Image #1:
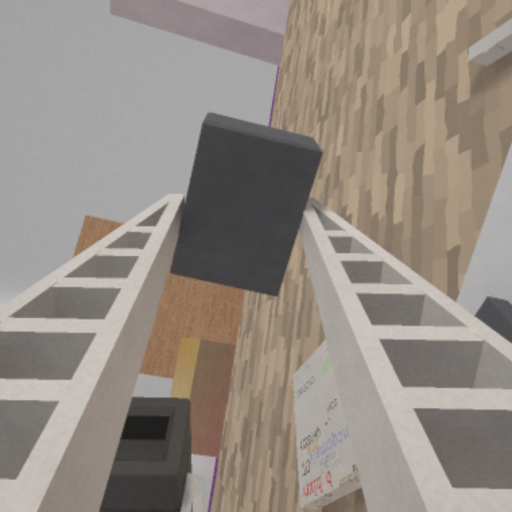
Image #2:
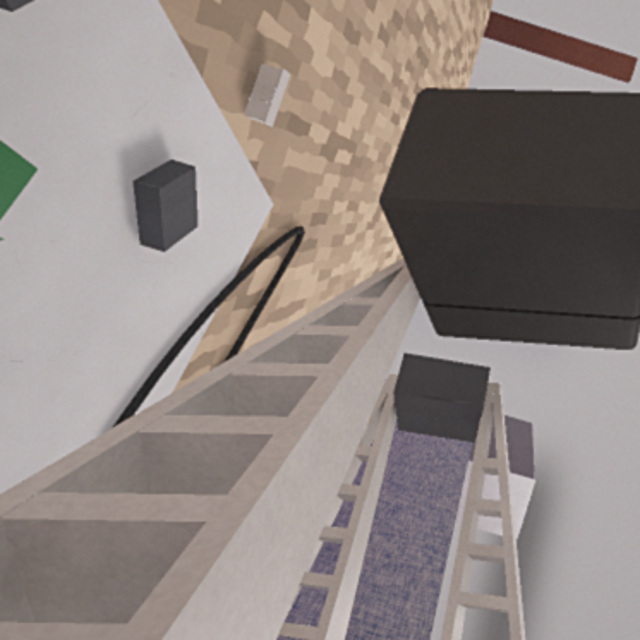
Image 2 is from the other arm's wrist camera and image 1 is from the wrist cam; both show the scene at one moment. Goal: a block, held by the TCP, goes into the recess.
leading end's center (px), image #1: [224, 273]
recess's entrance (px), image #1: [115, 431]
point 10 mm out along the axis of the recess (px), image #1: [113, 406]
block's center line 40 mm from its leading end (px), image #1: [261, 135]
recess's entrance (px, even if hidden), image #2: [540, 286]
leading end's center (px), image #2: [443, 378]
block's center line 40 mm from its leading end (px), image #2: [440, 417]
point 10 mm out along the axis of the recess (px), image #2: [542, 307]
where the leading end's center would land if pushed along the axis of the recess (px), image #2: [396, 280]
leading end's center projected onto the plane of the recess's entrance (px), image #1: [223, 436]

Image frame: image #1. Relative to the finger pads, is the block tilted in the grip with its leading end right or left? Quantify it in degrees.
left, 13°

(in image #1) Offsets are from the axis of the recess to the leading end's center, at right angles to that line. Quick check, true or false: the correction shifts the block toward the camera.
False

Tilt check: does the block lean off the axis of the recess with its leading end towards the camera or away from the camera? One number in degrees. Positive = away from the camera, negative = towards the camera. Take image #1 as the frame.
3

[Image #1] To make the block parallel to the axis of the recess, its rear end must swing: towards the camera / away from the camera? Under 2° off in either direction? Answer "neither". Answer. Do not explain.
away

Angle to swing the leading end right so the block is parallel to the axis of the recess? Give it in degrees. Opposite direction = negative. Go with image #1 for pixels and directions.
12

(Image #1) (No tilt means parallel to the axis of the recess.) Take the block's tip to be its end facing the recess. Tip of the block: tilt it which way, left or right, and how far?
12° to the right

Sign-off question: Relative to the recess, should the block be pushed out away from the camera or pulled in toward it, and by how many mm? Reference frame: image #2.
In toward the camera, 13.3 mm
